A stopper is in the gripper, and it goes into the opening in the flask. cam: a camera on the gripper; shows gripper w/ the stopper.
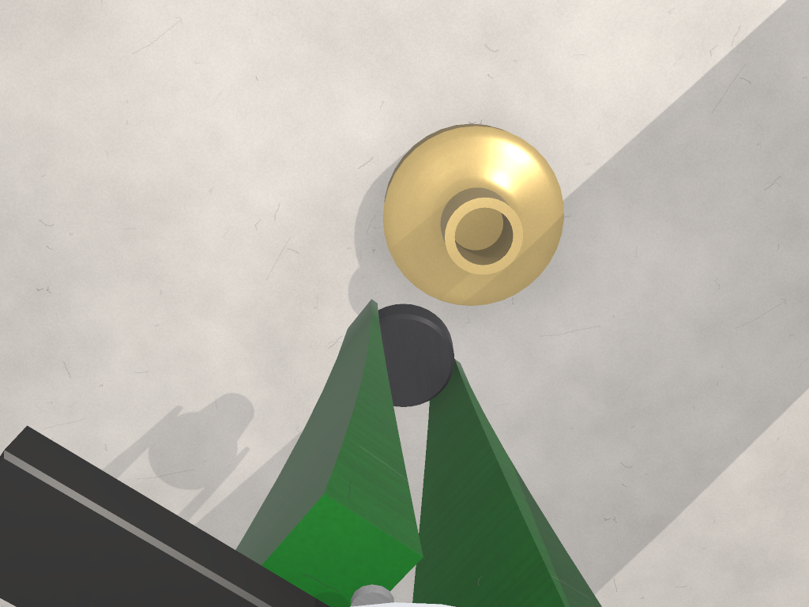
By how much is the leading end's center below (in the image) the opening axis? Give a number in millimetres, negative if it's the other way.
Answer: 19.3
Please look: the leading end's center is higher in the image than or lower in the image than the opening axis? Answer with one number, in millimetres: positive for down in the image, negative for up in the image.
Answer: 19.3
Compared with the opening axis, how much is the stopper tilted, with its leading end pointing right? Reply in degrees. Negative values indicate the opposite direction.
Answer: 0.8
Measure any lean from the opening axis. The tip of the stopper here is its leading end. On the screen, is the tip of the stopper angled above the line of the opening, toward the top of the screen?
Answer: Yes
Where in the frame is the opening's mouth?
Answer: (483, 236)
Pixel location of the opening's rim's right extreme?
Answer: (513, 236)
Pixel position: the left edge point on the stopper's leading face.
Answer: (378, 327)
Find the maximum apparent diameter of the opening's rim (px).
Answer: 59
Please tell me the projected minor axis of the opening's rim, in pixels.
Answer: 56
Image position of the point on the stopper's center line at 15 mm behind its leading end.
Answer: (403, 347)
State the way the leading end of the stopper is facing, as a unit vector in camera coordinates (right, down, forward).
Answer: [0.00, -0.35, 0.94]
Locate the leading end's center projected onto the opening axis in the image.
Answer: (500, 264)
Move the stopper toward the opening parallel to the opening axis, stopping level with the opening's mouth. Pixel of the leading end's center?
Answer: (402, 290)
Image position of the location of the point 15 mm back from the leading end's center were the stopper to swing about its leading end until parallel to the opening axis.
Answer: (404, 344)
